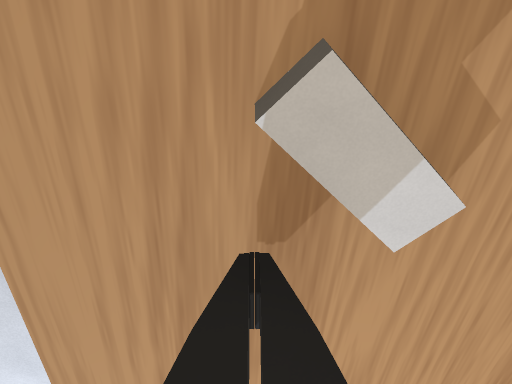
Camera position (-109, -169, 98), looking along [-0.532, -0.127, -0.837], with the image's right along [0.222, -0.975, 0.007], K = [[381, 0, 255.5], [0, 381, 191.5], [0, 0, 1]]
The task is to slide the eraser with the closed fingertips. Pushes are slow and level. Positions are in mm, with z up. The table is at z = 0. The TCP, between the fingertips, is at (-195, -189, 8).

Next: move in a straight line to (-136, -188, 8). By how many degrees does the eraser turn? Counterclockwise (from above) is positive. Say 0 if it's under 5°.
-31

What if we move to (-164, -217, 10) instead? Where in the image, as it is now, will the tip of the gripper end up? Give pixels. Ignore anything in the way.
(374, 211)

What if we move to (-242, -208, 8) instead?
(275, 360)

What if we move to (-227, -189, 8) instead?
(237, 329)
